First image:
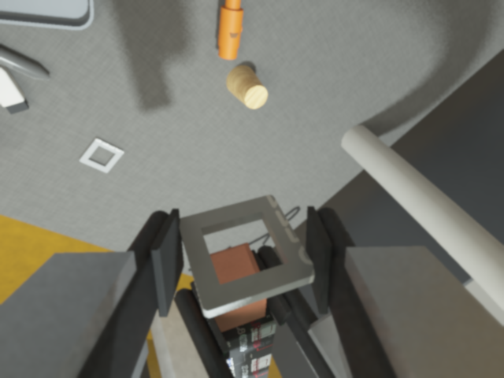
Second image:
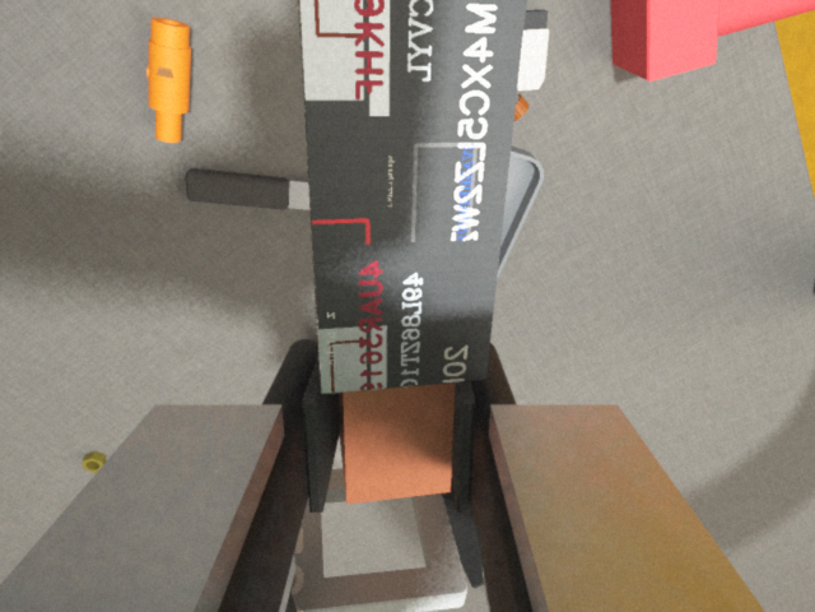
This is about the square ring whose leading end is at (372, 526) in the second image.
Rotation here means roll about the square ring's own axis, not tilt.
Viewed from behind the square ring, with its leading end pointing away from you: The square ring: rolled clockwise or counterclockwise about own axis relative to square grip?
Counterclockwise
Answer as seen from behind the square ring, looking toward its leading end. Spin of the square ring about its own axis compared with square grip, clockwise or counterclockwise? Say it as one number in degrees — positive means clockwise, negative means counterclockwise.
-20
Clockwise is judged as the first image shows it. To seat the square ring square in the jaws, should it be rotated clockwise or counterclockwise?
Clockwise
